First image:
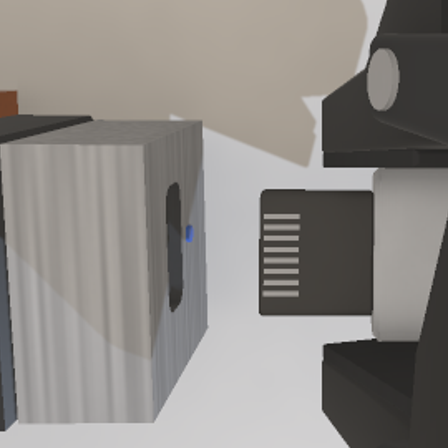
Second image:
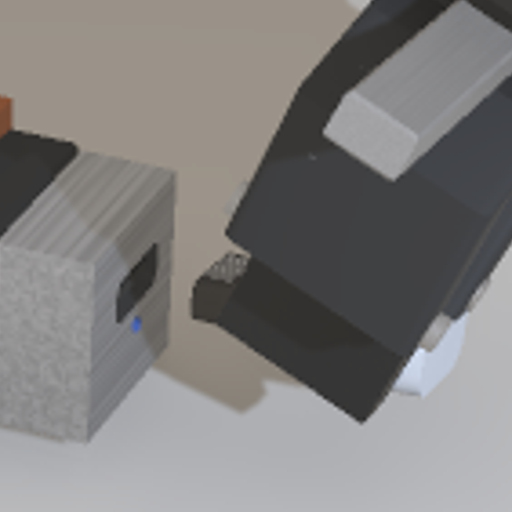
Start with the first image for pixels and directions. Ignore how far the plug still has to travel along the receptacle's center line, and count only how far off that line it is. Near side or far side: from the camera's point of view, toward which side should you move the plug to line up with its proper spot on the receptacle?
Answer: Far side
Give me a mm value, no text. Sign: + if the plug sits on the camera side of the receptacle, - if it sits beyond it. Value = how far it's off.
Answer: 2
